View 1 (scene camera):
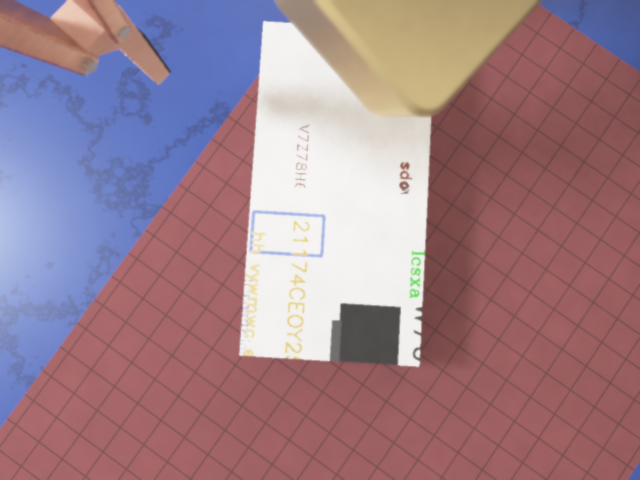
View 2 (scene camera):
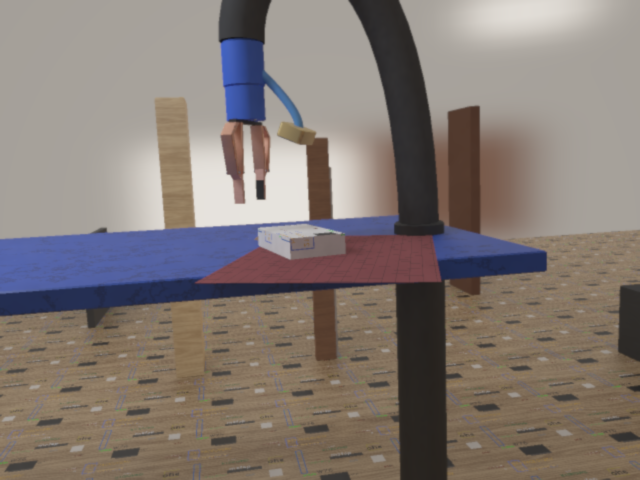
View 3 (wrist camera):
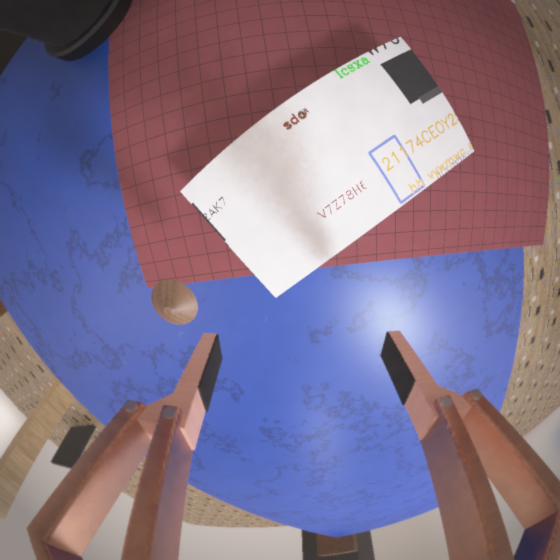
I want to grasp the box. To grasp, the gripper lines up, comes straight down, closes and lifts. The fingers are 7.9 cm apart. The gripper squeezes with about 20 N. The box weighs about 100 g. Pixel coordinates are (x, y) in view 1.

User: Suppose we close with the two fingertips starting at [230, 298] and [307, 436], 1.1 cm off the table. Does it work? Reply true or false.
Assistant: false
